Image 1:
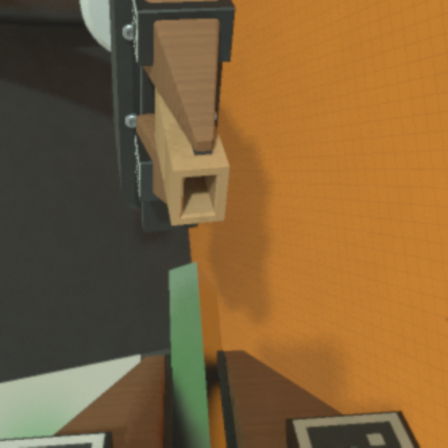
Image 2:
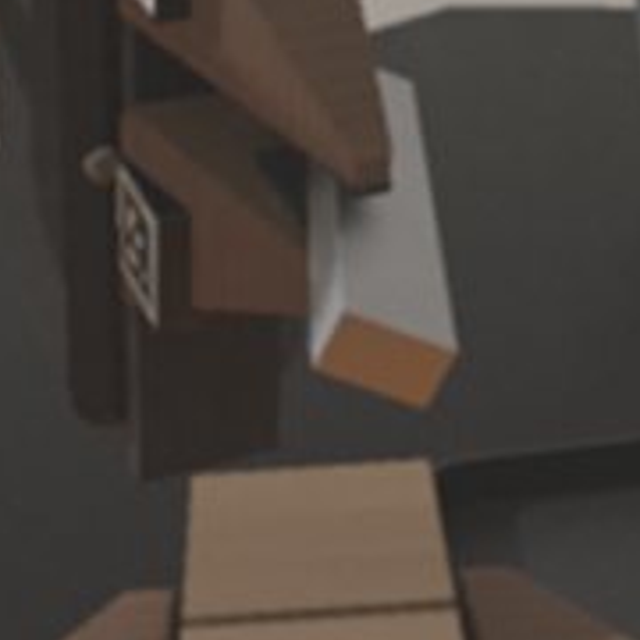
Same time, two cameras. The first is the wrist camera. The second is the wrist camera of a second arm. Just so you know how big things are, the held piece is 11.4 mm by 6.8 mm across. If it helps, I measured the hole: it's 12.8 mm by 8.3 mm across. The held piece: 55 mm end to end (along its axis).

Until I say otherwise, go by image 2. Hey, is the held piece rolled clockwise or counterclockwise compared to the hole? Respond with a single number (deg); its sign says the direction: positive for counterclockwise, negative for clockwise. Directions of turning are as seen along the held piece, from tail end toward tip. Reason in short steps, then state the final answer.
Across its tip, its midline runs from (327, 339) to (440, 380)
Matched to the hole, that would run from (322, 363) to (447, 356)
So it's rolled about 27° counterclockwise
Answer: +27
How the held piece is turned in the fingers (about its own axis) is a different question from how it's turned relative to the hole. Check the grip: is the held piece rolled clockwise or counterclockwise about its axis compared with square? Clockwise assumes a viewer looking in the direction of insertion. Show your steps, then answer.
Across its tip, its midline runs from (327, 339) to (440, 380)
Square in the fingers, that would run from (322, 358) to (446, 360)
So it's rolled about 22° counterclockwise
Answer: counterclockwise
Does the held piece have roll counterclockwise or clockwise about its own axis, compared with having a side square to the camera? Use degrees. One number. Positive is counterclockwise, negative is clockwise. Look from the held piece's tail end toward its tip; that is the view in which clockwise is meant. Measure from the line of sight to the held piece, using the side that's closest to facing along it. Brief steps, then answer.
Across its tip, its midline runs from (327, 339) to (440, 380)
Square to the camera, that would run from (322, 365) to (446, 354)
So it's rolled about 30° counterclockwise
Answer: +30
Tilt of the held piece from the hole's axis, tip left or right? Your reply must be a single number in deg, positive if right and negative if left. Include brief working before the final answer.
Tip at (384, 359)
20 mm back along its center line: (373, 241)
If it were straight, that would be at (369, 261)
The difference has a component of 6.0 px right
At about 9.65 px/mm, that's 6.0 / 9.65 = 0.6 mm
Its tail end leans asin(0.6 / 20) = 2° that way, so its tip points left
Answer: -2
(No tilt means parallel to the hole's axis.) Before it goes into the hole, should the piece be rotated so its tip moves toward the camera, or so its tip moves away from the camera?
It should be rotated so its tip moves toward the camera.
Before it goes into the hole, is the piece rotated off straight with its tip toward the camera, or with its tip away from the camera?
It's rotated with its tip away from the camera.
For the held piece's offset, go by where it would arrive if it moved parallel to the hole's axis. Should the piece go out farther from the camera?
Yes
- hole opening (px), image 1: (199, 196)
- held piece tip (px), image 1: (193, 280)
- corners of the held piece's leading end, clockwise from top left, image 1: (169, 270), (196, 261), (216, 289), (189, 297)
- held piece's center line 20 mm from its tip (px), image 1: (198, 361)
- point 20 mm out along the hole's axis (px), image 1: (215, 258)
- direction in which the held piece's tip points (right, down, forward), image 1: [-0.05, -0.60, 0.80]
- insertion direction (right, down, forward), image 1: [-0.17, -0.58, 0.80]
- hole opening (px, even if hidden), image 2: (315, 544)
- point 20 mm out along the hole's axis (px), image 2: (307, 408)
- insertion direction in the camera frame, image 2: [0.04, 0.25, -0.97]
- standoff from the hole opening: 19.5 mm
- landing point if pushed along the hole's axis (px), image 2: (404, 486)
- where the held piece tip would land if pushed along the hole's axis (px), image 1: (180, 219)
